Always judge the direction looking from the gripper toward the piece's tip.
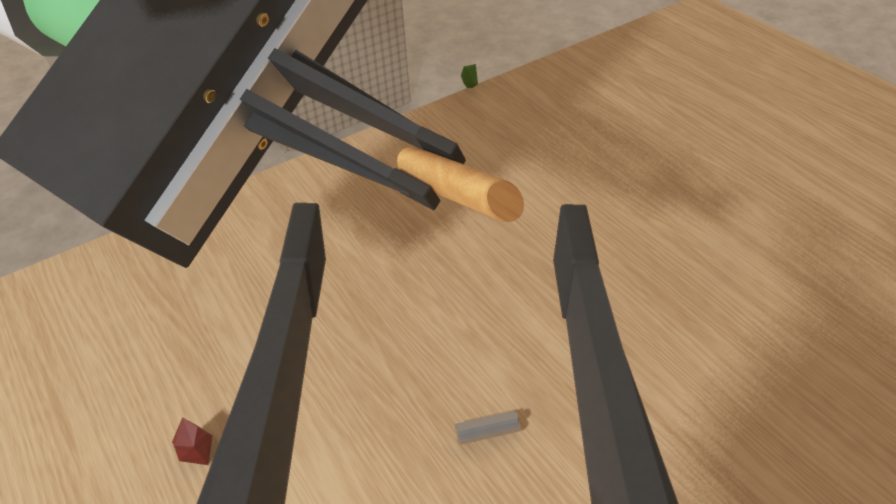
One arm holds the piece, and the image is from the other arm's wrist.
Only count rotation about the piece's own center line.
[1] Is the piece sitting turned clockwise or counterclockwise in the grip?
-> Clockwise
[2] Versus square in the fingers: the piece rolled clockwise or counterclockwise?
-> Clockwise
